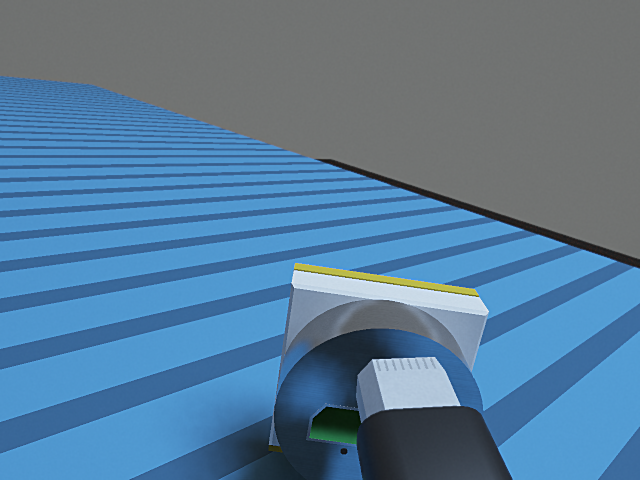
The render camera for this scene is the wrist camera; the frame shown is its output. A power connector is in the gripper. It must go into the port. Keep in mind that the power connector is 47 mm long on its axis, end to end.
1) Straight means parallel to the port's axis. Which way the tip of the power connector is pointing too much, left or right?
It points too much to the left.

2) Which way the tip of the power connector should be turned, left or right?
It should be turned to the right.

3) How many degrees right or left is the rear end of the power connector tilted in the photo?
4.8° right.

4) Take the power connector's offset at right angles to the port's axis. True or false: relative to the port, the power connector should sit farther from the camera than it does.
True

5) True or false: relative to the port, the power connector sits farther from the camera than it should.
False

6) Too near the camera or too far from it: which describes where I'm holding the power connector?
Too near the camera.

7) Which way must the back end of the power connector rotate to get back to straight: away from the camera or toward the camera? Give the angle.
Toward the camera, 9.6°

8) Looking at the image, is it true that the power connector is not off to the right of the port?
No

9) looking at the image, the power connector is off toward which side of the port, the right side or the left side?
the right side

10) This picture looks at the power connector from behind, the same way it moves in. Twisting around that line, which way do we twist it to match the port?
Clockwise.
